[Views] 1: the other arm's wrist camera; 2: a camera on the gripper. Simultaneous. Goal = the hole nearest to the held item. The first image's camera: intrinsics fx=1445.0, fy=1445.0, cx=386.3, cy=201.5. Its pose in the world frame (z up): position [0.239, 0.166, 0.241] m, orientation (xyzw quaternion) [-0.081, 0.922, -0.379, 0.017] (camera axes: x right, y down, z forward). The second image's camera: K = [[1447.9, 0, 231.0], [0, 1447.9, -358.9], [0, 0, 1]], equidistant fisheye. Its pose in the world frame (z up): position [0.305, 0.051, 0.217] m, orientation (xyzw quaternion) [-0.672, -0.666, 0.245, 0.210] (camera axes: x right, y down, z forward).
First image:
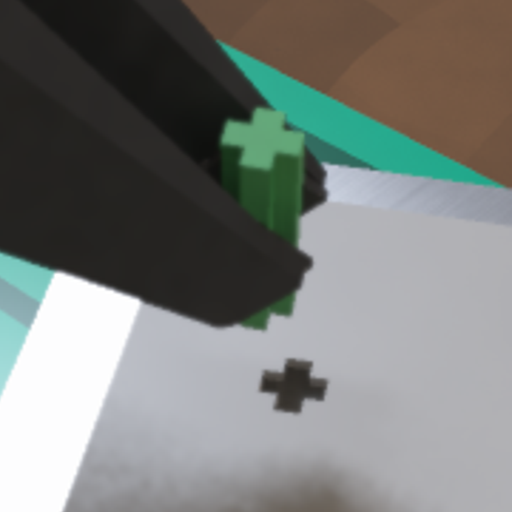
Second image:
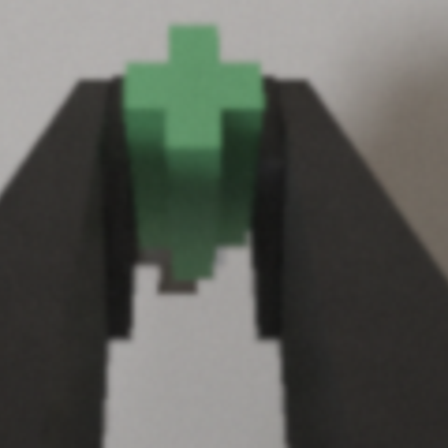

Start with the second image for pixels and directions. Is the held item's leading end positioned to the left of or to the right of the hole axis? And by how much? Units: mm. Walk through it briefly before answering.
Bottom at (193, 230), hole at (178, 248)
Gap along the axis ≈ 22.3 mm
Pushed straight in, it lands at (209, 281)
Its miss has a component of 31.5 px to the right
Scale that way ≈ 9.65 px/mm
Offset = 31.5 / 9.65 = 3.3 mm
Final answer: Right, 3.3 mm
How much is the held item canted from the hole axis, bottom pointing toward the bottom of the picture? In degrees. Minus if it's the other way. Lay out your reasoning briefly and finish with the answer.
Bottom at (193, 230)
30 mm back along its center line: (193, 102)
If it were straight, that would be at (162, 126)
The difference has a component of 23.4 px toward the top of the picture
At about 13.21 px/mm, that's 23.4 / 13.21 = 1.8 mm
Its upper end leans asin(1.8 / 30) = 3° that way, so its bottom points toward the bottom of the picture
Final answer: 3
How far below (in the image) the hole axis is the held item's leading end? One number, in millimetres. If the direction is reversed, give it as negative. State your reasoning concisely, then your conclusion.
Bottom at (193, 230), hole at (178, 248)
Gap along the axis ≈ 22.3 mm
Pushed straight in, it lands at (209, 281)
Its miss has a component of 33.3 px toward the bottom of the picture
Scale that way ≈ 9.15 px/mm
Offset = 33.3 / 9.15 = 3.6 mm
Final answer: 3.6
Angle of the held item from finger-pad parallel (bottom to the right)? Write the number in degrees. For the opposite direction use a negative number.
0
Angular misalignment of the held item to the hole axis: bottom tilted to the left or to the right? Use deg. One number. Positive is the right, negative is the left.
-4
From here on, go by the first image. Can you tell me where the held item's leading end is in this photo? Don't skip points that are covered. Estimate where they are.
(260, 301)
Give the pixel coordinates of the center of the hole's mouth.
(293, 385)
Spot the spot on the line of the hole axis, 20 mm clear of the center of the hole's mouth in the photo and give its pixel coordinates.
(291, 297)
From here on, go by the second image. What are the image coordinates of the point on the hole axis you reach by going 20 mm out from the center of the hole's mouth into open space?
(160, 198)
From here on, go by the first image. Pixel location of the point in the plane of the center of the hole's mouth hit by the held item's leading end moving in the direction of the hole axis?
(264, 399)
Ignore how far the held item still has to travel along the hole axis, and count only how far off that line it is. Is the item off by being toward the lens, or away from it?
Toward the lens, 2.3 mm.
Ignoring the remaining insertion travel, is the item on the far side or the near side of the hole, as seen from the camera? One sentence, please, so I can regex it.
It is on the near side.
